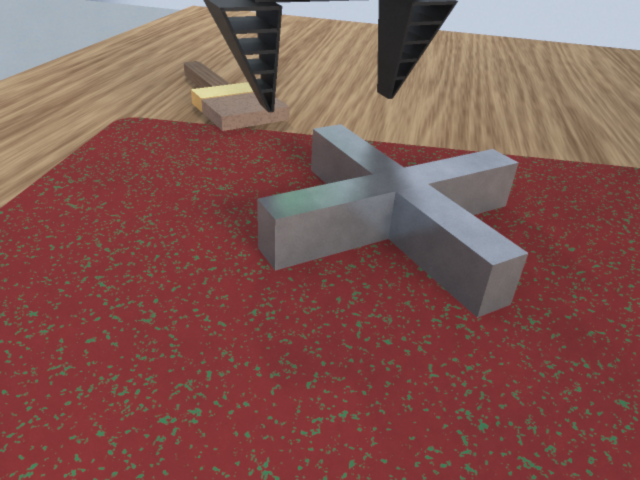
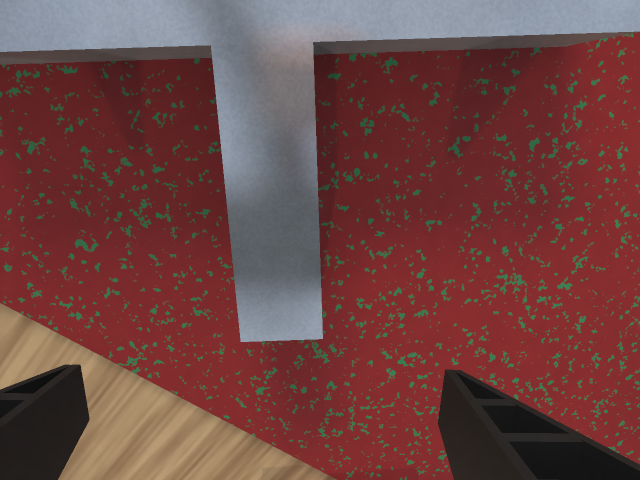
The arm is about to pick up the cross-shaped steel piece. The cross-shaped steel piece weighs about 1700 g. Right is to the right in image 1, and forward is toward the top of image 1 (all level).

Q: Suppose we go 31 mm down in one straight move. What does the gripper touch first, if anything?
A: Nothing
